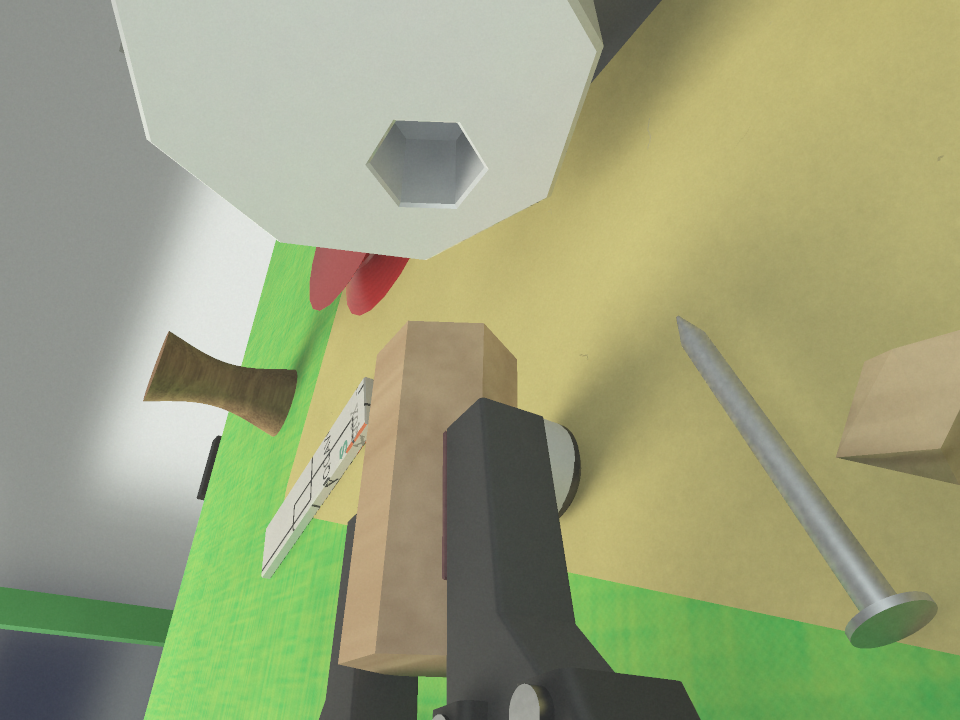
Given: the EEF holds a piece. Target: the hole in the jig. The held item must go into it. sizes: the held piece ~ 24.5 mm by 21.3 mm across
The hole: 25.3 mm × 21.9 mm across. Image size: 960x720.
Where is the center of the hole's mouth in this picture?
[427, 167]

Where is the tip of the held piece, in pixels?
[447, 357]

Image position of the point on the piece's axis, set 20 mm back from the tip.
[440, 463]

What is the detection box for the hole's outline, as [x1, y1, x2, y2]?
[372, 122, 481, 206]

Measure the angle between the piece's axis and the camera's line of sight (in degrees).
58

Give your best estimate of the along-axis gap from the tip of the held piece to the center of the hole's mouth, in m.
0.051

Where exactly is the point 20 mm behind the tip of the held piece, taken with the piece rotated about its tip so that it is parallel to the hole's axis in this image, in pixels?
[444, 460]

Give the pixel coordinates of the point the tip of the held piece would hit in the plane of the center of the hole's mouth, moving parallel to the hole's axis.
[451, 170]

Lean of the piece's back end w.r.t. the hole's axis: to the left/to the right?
Left

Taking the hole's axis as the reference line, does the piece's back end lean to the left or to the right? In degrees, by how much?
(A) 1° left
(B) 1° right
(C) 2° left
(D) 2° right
C

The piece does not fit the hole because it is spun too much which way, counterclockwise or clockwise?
counterclockwise

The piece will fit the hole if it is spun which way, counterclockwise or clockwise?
clockwise

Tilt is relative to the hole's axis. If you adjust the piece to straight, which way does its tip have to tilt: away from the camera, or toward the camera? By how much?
Away from the camera, 4 degrees

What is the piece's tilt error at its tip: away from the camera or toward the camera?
The tip is off by 4° toward the camera.

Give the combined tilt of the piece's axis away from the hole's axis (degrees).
4

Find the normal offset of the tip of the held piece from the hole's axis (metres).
0.005
